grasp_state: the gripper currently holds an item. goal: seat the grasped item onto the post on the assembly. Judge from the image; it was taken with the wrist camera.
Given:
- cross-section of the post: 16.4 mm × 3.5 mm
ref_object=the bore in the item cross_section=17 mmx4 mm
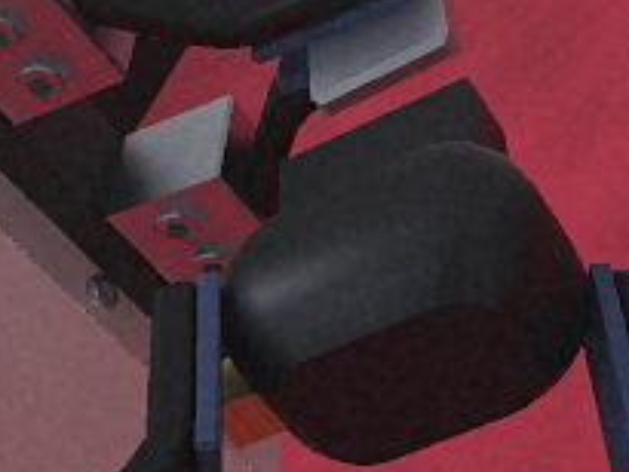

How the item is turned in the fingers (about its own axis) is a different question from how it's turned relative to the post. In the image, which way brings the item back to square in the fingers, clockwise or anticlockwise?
clockwise
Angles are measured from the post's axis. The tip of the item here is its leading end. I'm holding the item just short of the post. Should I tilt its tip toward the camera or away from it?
Toward the camera.
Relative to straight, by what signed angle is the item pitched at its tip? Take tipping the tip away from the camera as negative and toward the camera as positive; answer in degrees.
-2°
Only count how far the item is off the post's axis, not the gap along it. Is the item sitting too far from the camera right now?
Yes
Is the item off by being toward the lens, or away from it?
Away from the lens, 2.4 mm.
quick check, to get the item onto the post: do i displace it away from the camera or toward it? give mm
toward the camera, 2.4 mm
